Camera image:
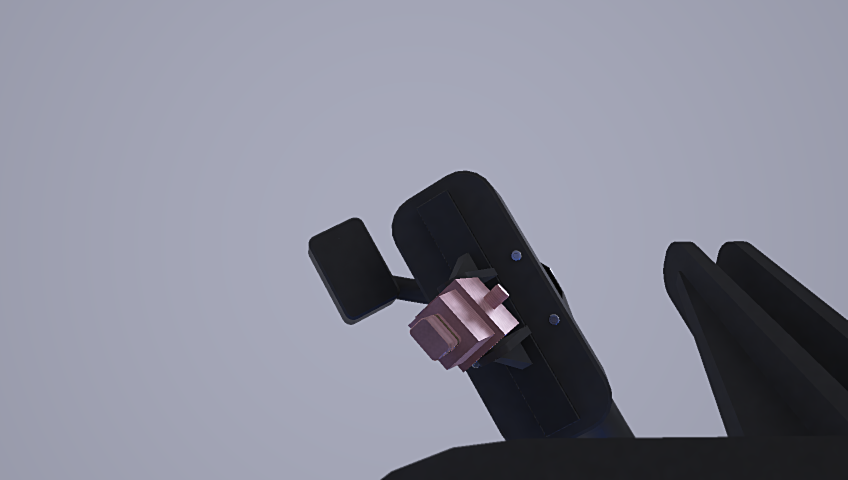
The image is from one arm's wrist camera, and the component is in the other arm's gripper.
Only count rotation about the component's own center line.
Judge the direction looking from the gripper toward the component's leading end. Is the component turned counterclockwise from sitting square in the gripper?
no
